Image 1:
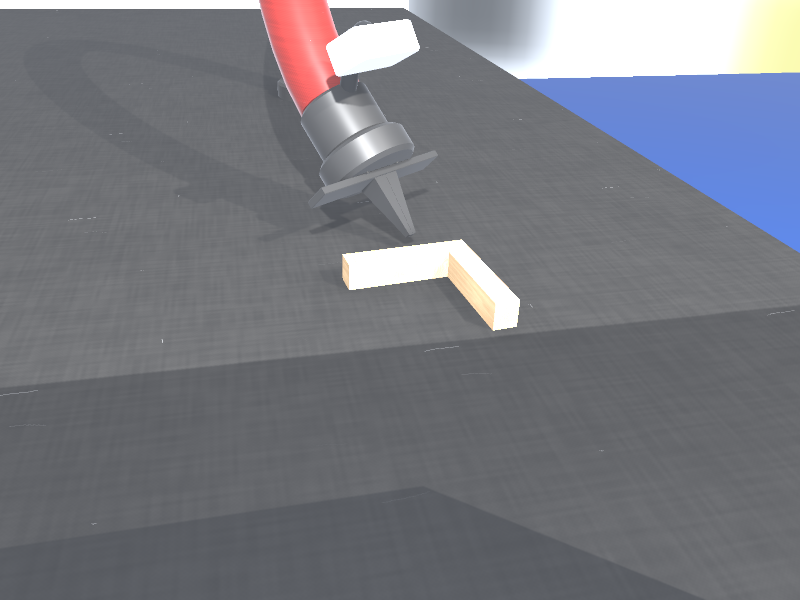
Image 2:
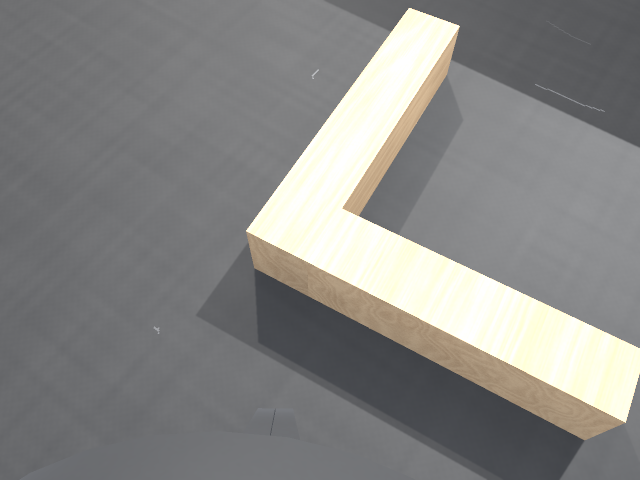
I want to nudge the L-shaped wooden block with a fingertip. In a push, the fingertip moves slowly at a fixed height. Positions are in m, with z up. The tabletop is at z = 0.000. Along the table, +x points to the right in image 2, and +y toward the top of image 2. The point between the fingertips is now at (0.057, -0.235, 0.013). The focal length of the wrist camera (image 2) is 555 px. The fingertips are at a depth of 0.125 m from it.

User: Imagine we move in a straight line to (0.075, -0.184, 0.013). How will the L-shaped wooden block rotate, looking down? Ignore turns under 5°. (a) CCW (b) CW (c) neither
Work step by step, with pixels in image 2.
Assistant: The push goes from (275, 416) to (352, 220).
In image 2, it goes mostly up.
The center of mass is at (401, 211). Projected to the push's height, it's at (402, 207).
The push's line passes left of the center of mass.
Pushing up, left of the center of mass, turns it clockwise.
Answer: b
